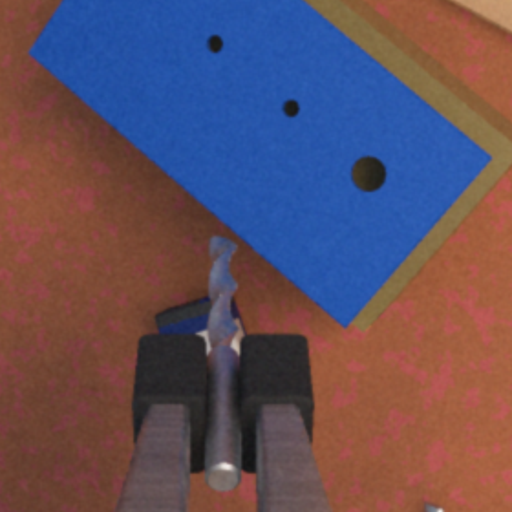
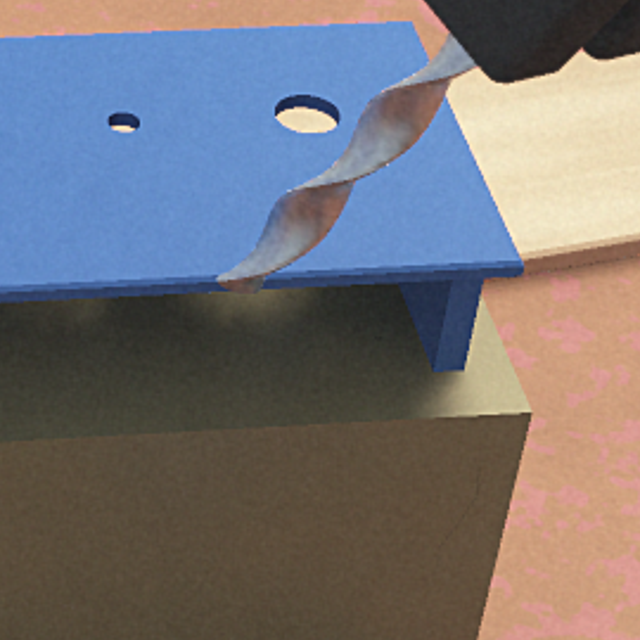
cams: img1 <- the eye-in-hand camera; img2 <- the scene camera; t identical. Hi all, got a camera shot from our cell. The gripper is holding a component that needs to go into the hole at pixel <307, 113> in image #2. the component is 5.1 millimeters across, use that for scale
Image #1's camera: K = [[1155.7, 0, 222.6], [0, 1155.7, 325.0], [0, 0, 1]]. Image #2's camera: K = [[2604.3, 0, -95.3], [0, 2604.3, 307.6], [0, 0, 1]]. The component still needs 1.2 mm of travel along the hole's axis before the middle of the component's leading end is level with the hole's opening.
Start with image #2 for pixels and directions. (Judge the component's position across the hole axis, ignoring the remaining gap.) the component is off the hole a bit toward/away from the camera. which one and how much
toward, 28.8 mm
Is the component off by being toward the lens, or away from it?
Toward the lens, 28.8 mm.
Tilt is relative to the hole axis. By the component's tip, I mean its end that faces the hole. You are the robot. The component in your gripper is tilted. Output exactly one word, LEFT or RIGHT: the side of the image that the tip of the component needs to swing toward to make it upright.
RIGHT
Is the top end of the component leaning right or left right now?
Right
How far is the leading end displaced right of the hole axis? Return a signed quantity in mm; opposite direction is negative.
-3.9
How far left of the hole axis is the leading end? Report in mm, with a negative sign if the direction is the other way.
3.9
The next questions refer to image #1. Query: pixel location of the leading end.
(223, 243)
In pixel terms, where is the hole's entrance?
(368, 174)
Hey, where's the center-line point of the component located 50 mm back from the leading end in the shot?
(223, 419)
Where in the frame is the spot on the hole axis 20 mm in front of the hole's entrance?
(344, 183)
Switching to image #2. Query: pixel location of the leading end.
(239, 284)
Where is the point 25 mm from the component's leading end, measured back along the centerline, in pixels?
(416, 96)
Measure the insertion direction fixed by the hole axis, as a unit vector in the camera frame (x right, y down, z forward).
[-0.03, 0.77, 0.64]
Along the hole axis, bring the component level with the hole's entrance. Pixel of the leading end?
(237, 294)
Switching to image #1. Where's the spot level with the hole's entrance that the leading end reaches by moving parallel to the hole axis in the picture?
(225, 242)
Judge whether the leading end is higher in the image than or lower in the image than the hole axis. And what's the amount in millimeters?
Lower, 2.0 mm
